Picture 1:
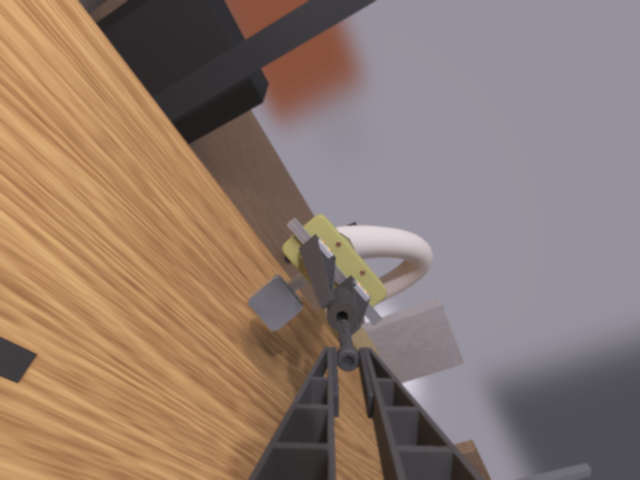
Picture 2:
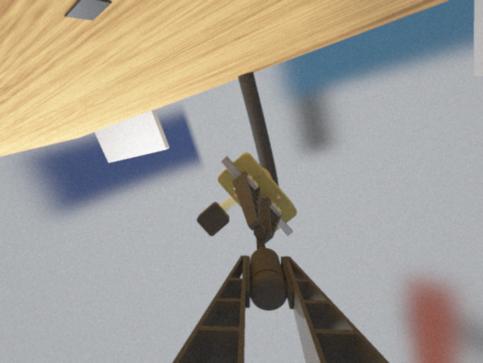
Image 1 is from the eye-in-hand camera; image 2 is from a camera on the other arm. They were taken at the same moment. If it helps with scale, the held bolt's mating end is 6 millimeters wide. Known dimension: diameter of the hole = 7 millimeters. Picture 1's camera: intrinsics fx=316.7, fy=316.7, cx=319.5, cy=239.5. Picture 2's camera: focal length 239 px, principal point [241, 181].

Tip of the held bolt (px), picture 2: [261, 251]
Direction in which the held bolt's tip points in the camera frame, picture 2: [-0.03, 0.18, -0.98]
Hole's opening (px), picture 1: [342, 317]
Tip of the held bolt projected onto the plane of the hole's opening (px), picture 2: [262, 262]
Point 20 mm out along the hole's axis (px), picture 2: [262, 246]

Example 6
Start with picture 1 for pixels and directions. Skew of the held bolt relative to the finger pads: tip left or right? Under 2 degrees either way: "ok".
ok
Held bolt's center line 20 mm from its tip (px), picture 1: [345, 342]
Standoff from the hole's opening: 1.40 cm
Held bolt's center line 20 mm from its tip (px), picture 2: [260, 238]

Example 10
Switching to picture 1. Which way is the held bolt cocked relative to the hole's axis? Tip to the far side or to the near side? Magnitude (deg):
0 degrees
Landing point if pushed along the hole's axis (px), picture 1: [342, 314]
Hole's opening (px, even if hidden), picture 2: [264, 261]
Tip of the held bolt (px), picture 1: [343, 324]
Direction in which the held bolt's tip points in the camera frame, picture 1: [0.02, -0.14, 0.99]

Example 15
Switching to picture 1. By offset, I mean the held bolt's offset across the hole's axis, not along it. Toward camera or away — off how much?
1.3 mm toward the camera.
